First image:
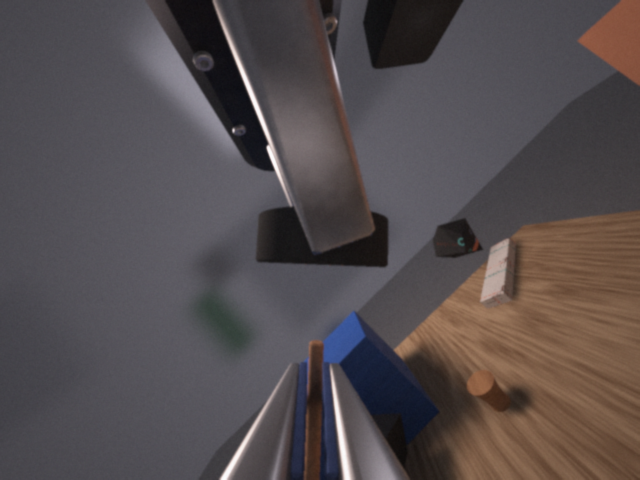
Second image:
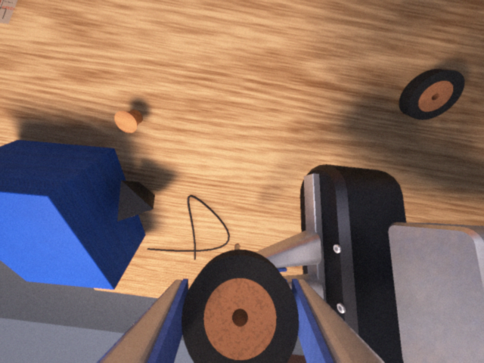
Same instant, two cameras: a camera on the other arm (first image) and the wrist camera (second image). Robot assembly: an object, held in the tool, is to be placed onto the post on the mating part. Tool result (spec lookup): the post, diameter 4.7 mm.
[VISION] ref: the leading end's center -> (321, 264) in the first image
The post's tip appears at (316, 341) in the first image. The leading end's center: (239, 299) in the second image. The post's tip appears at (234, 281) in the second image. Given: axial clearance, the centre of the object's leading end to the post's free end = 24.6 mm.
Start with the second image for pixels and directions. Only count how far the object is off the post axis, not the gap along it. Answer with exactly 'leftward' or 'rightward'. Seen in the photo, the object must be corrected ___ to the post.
leftward

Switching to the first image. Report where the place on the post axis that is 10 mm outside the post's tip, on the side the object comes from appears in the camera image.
(317, 309)

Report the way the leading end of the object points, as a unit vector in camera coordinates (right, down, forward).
[-0.04, 0.99, -0.11]

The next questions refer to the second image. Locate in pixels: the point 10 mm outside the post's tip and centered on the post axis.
(233, 288)

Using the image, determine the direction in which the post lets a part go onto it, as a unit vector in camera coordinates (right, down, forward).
[0.01, 0.20, 0.98]

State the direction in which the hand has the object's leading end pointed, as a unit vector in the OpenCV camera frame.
[0.01, 0.20, 0.98]

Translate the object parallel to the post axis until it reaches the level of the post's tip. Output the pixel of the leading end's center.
(239, 280)

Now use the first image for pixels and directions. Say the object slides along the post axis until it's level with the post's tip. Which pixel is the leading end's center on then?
(318, 345)
